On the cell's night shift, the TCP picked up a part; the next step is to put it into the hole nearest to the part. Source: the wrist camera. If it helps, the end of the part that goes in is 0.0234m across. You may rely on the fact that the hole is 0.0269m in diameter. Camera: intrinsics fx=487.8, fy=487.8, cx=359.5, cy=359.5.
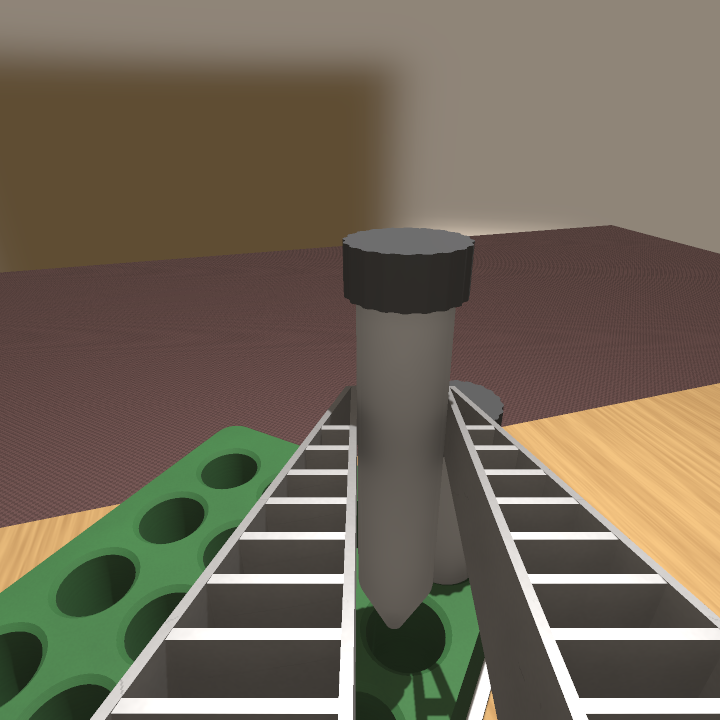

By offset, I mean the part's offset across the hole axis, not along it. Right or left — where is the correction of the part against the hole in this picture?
Right

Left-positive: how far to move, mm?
-4.1 mm

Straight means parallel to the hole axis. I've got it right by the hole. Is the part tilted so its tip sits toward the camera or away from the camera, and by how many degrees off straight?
Tip toward the camera, 2°
